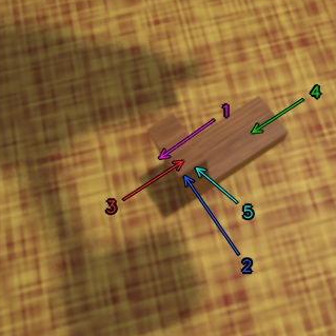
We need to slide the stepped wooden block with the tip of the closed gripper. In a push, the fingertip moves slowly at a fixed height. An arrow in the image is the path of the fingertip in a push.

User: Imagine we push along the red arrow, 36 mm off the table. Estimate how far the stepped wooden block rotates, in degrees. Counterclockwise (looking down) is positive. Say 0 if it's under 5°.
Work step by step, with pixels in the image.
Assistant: The push goes from (123, 199) to (182, 161).
In the image, it goes mostly right.
The center of mass is at (209, 151). Projected to the push's height, it's at (208, 140).
The push's line passes through the center of mass.
Pushing right, through the center of mass, slides it with almost no turn.
Answer: 0
